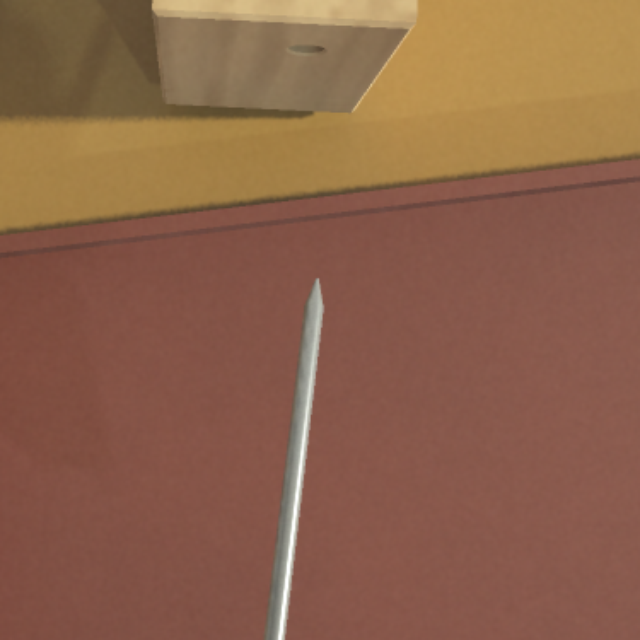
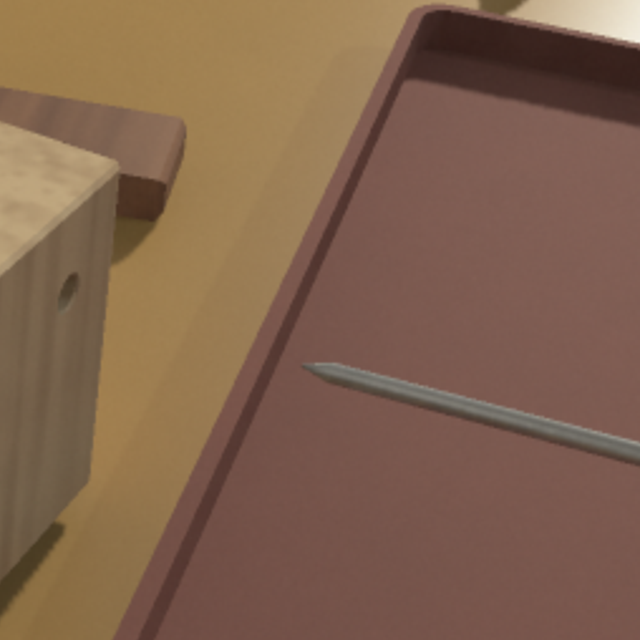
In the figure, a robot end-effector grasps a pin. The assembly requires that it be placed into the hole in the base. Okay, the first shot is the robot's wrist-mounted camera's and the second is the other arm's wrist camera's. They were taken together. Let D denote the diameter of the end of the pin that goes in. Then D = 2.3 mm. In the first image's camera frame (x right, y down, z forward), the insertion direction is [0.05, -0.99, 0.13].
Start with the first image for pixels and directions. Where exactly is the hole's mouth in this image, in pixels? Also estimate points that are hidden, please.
x=306, y=50
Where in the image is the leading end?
x=317, y=278
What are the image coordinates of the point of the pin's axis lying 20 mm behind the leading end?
x=296, y=450
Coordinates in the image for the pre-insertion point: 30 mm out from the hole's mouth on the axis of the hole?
x=297, y=299
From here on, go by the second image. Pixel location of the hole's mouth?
x=68, y=293
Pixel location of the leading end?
x=302, y=365
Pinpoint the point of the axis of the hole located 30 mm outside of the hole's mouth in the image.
x=316, y=386
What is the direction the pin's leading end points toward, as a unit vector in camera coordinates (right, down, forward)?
[-0.81, -0.18, 0.56]
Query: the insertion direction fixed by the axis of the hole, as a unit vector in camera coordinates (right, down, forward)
[-0.87, -0.31, 0.39]
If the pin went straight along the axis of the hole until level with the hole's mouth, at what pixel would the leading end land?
x=78, y=282
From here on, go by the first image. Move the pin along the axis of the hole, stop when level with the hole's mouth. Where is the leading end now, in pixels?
x=325, y=51
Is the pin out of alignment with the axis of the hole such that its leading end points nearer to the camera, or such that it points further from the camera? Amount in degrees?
11 degrees further
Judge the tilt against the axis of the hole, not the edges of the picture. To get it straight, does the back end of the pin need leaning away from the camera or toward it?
Away from the camera
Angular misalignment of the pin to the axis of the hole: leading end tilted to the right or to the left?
Right
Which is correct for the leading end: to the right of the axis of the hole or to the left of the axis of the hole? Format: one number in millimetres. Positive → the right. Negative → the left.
2.3
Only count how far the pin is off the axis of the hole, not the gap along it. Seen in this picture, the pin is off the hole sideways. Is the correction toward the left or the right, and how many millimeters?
Toward the left, 2.3 mm
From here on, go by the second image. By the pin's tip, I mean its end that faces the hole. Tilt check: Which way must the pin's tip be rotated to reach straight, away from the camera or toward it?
The tip must be rotated 11° toward the camera.
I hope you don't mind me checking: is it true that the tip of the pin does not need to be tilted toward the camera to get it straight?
No
